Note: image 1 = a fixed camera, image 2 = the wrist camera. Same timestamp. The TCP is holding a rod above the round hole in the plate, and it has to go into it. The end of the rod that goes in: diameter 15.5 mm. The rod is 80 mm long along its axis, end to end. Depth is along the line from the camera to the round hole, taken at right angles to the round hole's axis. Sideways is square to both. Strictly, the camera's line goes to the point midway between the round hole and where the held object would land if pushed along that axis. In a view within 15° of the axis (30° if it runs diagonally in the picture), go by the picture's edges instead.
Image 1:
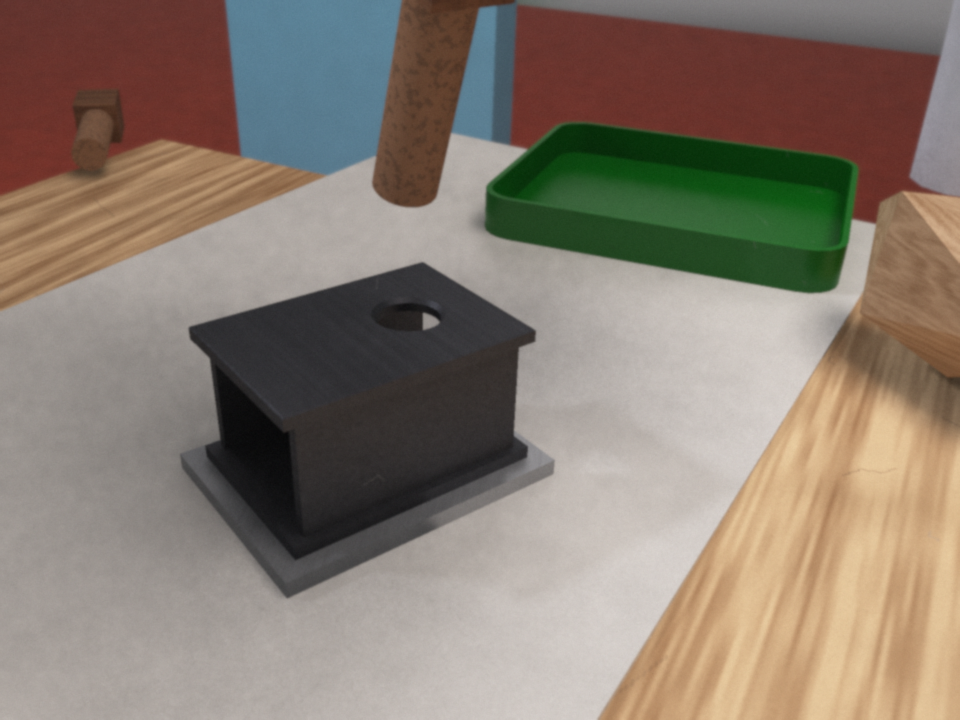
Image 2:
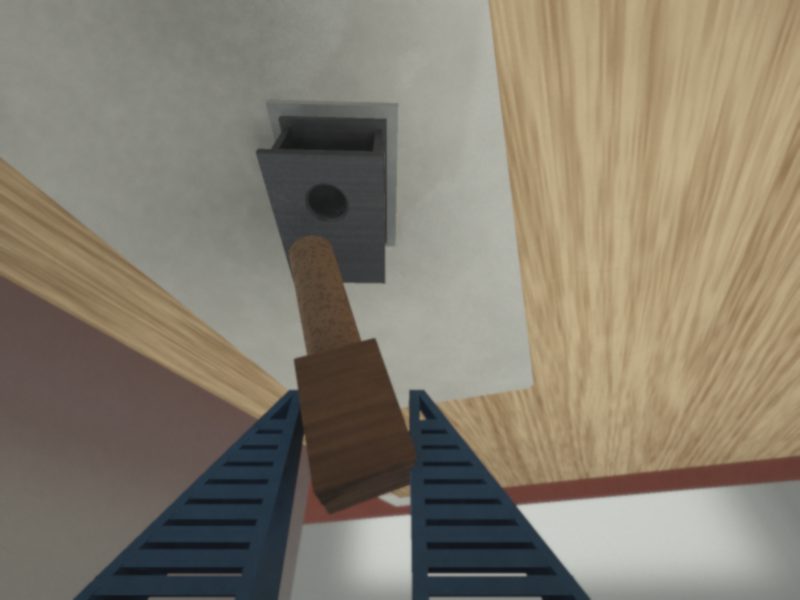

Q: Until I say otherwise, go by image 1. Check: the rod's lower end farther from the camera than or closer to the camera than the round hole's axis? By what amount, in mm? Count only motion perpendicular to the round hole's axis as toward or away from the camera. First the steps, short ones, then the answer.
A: Image 1: tip at [404, 186], round hole at [408, 313]
Image 2: tip at [311, 253], round hole at [327, 203]
Let g be the gap along the axis, d the offset away from image 1's camera, and s the offset to the right in image 1
s ≈ -0.5 mm
In image 1 it looks 29.7 mm out along the axis: 0.89 g + 0.46 d = 29.7
In image 2 it looks -0.8 mm across the axis (right is positive): -0.97 d + 0.22 s = -0.8
Solving: g = 33.0 mm, d = 0.7 mm
Final answer: Farther, 0.7 mm
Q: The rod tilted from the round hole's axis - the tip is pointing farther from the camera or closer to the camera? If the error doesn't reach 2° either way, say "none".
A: Farther
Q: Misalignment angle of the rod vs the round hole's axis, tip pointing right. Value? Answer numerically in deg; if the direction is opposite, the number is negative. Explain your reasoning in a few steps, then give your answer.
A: Tip at [404, 186]
30 mm back along its center line: [427, 72]
If it were straight, that would be at [403, 55]
The difference has a component of 23.1 px right
At about 4.65 px/mm, that's 23.1 / 4.65 = 5.0 mm
Its tail end leans asin(5.0 / 30) = 10° that way, so its tip points left
Final answer: -10
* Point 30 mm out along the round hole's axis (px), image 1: [407, 200]
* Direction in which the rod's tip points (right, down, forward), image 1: [-0.21, 0.68, 0.70]
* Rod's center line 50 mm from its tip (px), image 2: [340, 369]
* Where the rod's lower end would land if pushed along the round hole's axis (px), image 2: [325, 204]
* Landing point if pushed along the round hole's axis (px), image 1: [406, 312]
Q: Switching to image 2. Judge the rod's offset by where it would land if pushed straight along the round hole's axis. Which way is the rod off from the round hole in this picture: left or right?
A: left
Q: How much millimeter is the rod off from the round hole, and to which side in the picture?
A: 0.8 mm to the left
